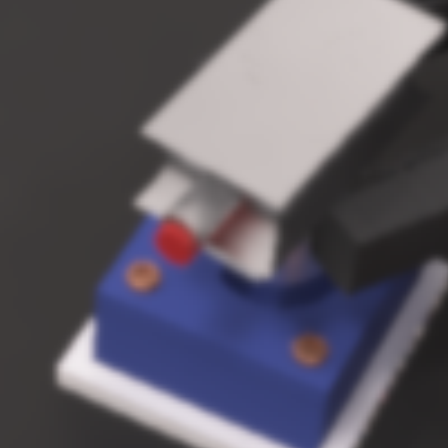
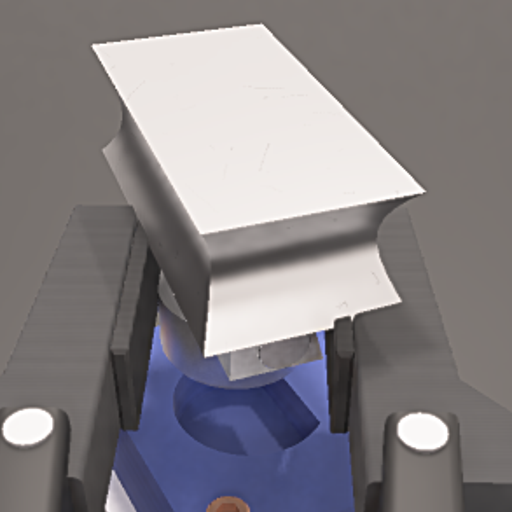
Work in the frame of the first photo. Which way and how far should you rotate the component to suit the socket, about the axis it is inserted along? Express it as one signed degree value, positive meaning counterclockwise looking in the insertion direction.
+8°
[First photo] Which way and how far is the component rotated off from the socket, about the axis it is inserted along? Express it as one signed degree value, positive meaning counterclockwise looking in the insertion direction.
-8°
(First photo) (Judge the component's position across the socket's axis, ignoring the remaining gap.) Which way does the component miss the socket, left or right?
left
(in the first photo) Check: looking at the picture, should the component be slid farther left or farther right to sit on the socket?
Farther right
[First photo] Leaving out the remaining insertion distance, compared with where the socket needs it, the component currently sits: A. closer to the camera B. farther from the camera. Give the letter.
A
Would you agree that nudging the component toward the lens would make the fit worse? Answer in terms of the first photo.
Yes
